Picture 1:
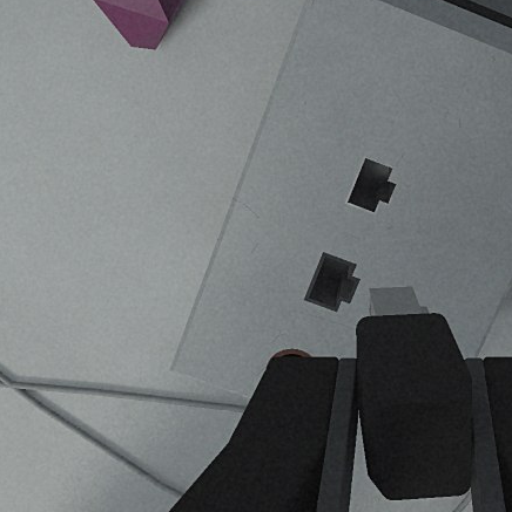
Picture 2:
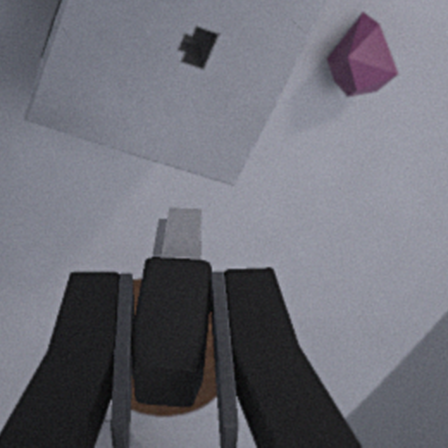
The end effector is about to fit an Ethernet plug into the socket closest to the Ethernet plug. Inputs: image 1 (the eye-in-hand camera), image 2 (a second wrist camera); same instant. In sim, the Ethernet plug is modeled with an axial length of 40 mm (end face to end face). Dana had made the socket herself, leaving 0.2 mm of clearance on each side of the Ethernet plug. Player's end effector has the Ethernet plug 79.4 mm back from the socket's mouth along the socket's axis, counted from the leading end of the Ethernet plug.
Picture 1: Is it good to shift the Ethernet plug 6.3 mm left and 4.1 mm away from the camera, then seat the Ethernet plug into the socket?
No. Swing the Ethernet plug's rear end 6.3 deg left and 6.2 deg away from the camera, pivoting on its tip. Twist it 22.0 deg clockwise, as seen from its rear end. Then make that move, and guide it straight in.
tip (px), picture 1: (391, 322)
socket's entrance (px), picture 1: (370, 185)
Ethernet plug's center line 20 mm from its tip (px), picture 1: (405, 377)
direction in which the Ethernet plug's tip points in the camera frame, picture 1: [-0.12, -0.20, 0.97]
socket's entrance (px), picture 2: (200, 47)
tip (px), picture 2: (185, 228)
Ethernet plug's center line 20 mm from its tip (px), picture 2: (175, 301)
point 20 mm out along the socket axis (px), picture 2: (203, 79)
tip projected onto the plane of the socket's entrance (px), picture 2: (177, 59)
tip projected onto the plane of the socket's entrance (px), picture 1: (398, 171)
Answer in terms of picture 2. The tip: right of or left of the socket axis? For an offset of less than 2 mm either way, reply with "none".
left
